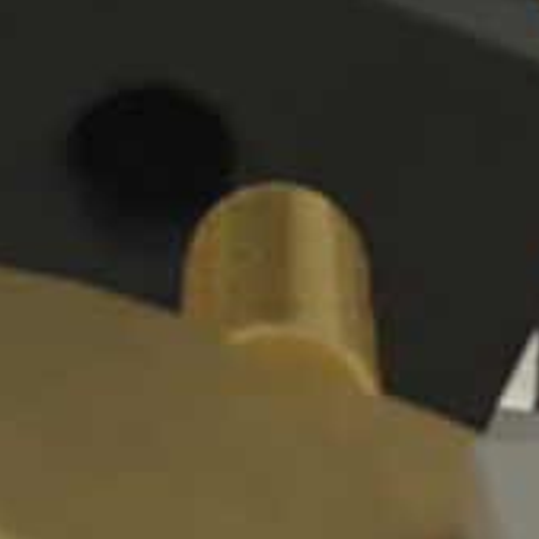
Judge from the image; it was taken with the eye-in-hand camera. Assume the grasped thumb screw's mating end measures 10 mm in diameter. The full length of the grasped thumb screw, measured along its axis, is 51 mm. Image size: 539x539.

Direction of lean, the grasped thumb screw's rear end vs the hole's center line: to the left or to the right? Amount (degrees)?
Left, 1°
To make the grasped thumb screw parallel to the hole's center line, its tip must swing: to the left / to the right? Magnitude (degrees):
Left, 1°
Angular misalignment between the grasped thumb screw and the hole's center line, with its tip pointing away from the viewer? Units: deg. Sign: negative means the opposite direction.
1
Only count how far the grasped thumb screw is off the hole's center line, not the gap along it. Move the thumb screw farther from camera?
No
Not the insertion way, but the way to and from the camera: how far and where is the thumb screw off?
1.7 mm too far from the camera
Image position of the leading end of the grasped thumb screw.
(275, 266)
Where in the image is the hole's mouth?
(149, 180)
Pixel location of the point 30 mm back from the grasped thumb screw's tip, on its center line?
(277, 490)
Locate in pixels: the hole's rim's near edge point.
(147, 90)
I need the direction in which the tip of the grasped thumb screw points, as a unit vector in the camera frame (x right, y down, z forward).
[0.05, -0.44, 0.90]
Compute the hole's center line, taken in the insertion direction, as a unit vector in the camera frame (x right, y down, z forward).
[0.02, -0.46, 0.89]
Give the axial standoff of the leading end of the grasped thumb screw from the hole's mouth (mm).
10.2 mm
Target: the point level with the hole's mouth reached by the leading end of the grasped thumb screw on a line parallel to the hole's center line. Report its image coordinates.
(270, 206)
